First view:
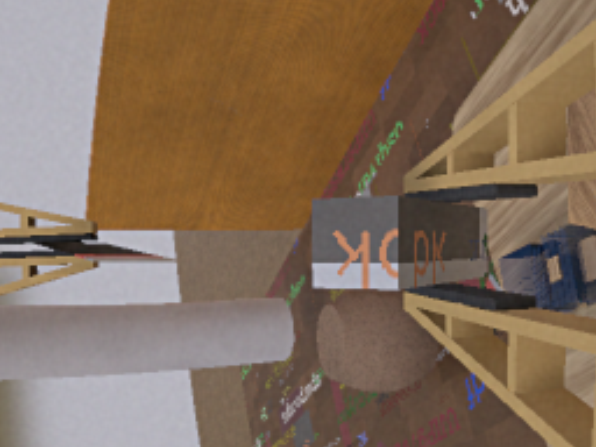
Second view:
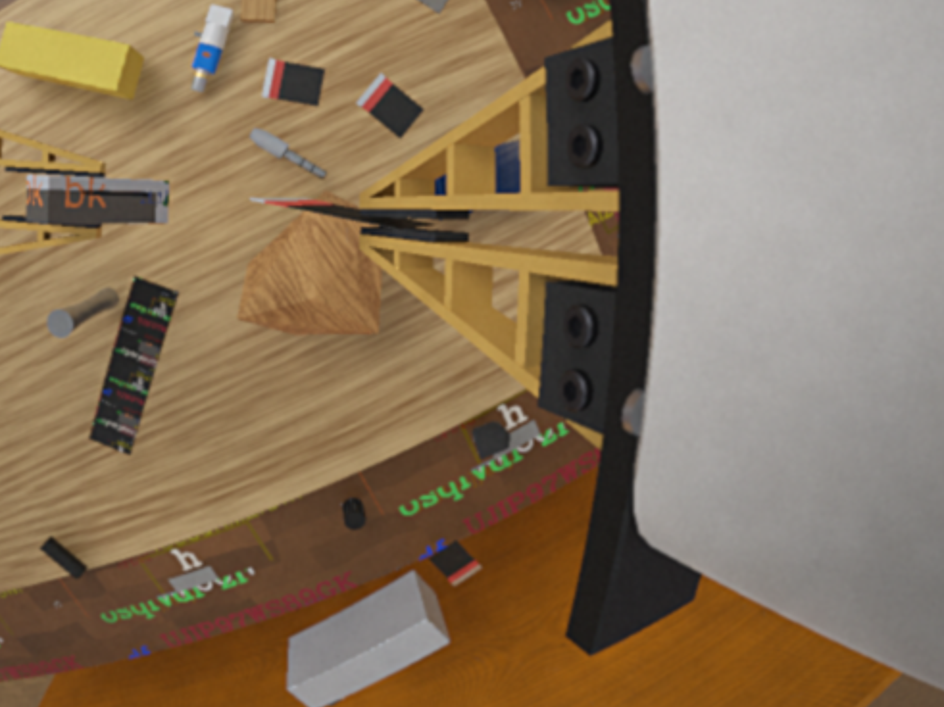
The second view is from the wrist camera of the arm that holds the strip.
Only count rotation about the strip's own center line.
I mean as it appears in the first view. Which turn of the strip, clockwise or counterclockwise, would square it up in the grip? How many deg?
Counterclockwise, 1 degree
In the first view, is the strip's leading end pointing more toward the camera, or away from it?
Toward
